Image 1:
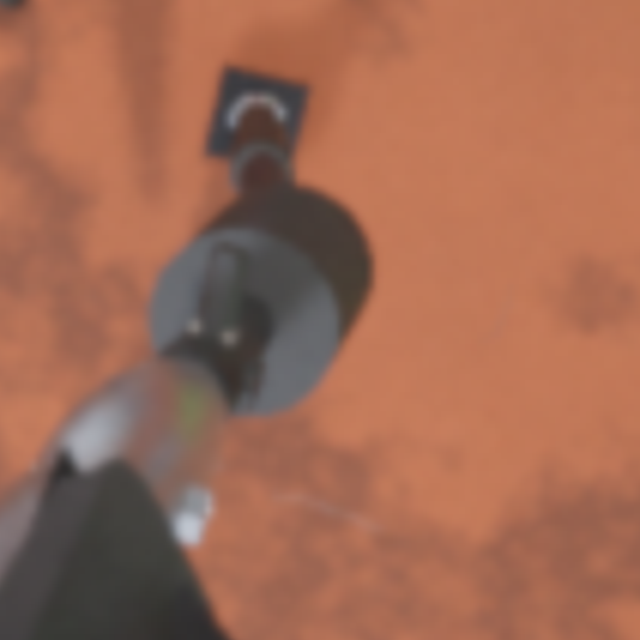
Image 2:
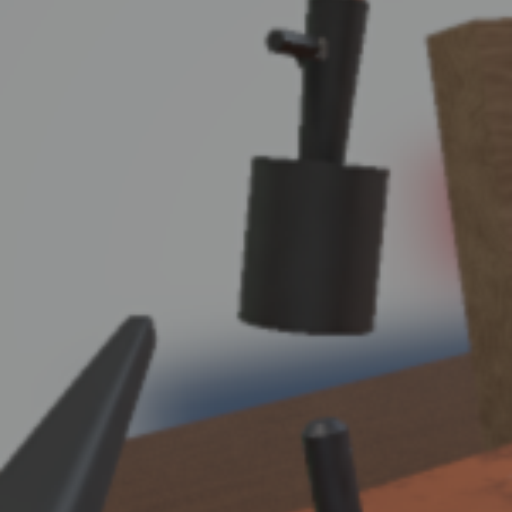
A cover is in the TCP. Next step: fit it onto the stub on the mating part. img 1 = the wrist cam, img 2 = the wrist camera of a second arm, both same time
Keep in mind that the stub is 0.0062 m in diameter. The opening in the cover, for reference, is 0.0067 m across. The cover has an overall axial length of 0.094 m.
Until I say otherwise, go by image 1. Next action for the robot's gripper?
Swing the cover's rear end 13.0 deg right and 5.4 deg up in the image, pivoting on its leading end. Move the cover 2 mm left and 3 mm up in the image. Then slide it straight on.
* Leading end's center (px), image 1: (288, 266)
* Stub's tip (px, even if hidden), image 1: (267, 217)
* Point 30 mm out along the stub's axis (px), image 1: (271, 261)
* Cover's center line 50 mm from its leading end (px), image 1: (158, 429)
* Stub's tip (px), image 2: (322, 421)
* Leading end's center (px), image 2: (305, 325)
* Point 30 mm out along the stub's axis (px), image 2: (285, 189)
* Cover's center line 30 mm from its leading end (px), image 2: (327, 95)
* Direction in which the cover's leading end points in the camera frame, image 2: [-0.10, 0.99, 0.10]
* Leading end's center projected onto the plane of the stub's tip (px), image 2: (320, 415)
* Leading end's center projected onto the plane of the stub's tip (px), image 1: (285, 248)
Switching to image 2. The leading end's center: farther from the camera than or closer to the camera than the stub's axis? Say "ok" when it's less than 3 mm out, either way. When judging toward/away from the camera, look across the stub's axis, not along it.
Farther
